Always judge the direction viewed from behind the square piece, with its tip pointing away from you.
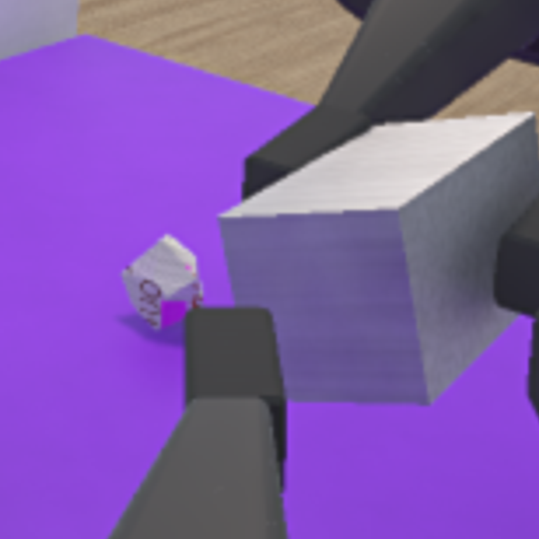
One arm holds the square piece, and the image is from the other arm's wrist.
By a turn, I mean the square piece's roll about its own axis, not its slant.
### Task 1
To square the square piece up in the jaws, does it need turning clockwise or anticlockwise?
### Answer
anticlockwise
